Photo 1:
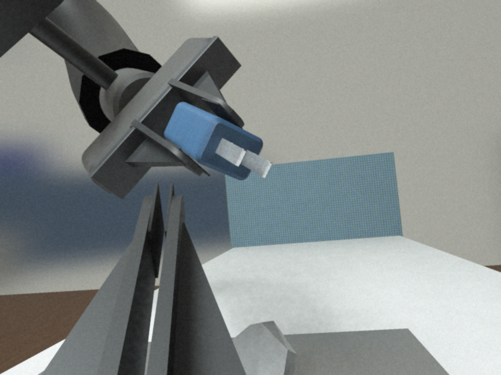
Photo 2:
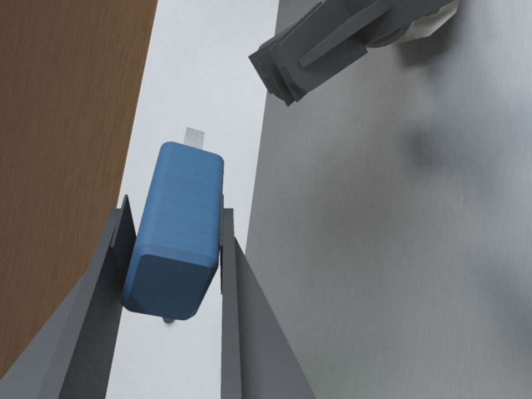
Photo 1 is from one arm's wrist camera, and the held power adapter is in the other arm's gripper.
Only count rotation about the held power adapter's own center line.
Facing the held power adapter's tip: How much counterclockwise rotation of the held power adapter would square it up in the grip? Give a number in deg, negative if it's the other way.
-18.0
